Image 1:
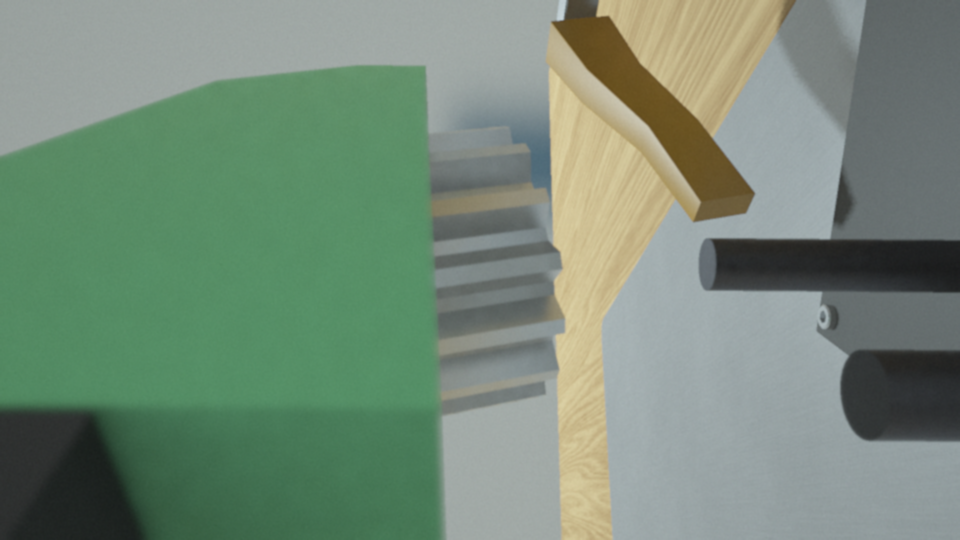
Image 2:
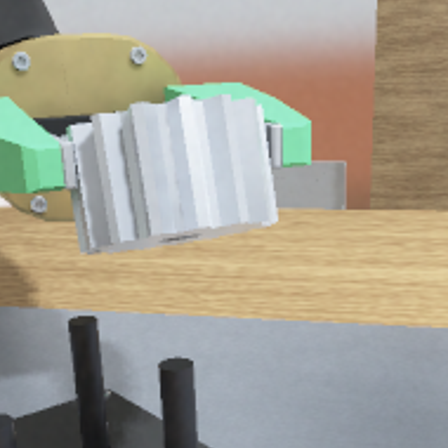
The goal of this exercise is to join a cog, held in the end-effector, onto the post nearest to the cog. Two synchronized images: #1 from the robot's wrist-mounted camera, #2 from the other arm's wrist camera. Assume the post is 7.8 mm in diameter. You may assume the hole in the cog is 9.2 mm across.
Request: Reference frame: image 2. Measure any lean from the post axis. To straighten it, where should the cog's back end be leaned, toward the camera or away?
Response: It should be leaned toward the camera.

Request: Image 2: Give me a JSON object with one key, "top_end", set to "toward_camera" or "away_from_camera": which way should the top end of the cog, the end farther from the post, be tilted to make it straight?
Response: {"top_end": "toward_camera"}

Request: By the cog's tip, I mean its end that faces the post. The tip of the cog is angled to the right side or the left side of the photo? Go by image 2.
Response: It is angled to the right side.

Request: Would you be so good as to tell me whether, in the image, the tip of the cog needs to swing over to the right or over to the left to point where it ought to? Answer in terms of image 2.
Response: It needs to swing 5.4° over to the left.

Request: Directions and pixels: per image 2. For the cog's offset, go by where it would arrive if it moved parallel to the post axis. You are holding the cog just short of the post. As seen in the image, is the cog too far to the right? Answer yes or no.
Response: Yes

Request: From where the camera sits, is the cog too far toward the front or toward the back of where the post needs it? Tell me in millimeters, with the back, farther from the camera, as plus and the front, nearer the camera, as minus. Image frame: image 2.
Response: -2 mm

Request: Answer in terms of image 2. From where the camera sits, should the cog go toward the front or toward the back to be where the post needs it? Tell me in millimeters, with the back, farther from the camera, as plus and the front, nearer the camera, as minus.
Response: +2 mm
